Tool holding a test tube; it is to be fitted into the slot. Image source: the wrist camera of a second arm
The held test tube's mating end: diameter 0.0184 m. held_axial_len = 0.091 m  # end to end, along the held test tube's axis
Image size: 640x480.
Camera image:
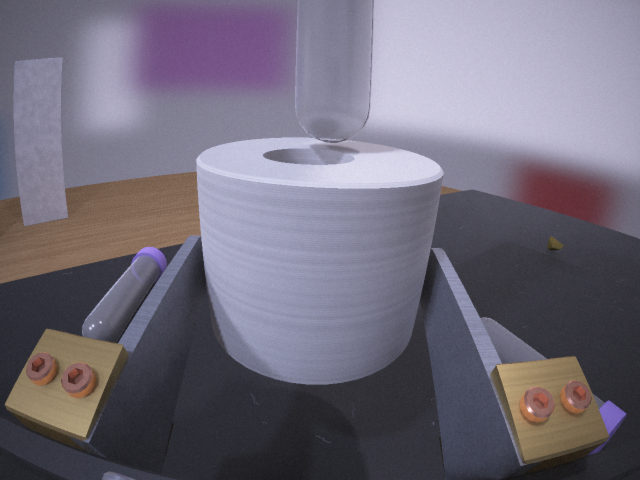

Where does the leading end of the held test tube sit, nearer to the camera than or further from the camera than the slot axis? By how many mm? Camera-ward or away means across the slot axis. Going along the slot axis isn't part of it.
Further, 10.8 mm
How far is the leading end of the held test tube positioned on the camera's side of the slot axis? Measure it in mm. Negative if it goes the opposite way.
-10.8
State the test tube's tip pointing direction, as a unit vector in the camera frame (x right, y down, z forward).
[-0.03, 0.93, 0.38]
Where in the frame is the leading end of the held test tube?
(331, 142)
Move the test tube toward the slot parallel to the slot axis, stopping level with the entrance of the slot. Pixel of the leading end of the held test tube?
(331, 149)
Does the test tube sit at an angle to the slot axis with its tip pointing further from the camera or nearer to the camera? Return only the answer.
Nearer
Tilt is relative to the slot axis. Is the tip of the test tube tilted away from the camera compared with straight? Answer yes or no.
no
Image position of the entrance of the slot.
(308, 155)
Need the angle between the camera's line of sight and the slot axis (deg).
80°
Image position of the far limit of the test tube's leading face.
(331, 141)
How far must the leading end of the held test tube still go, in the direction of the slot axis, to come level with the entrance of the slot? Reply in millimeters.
1.8 mm
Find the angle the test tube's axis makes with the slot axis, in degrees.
2°
